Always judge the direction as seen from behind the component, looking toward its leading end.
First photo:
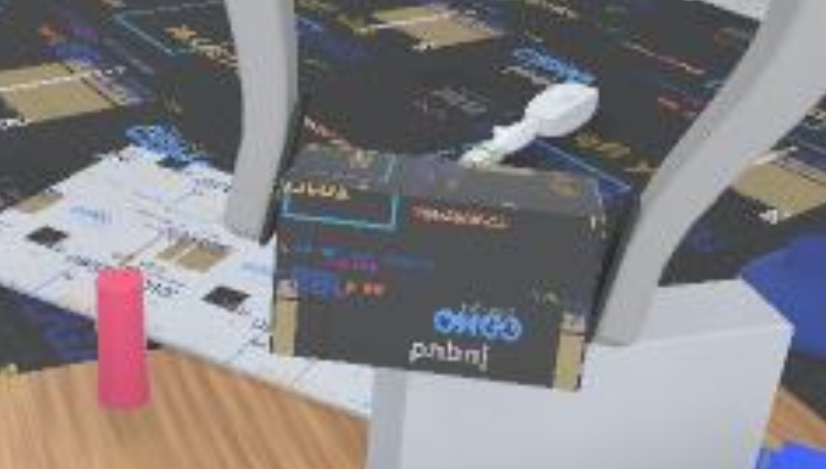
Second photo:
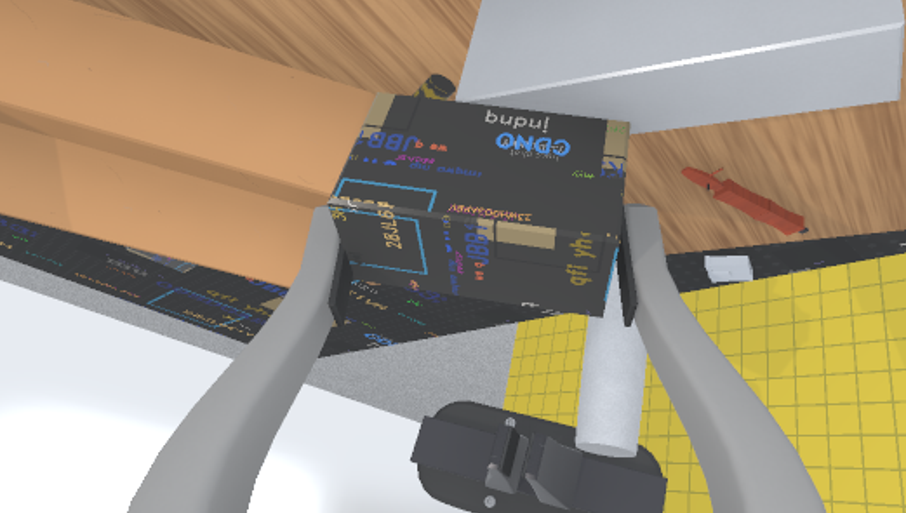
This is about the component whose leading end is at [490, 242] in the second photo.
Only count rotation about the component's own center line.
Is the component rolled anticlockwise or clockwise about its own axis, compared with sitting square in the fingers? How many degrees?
clockwise, 10°
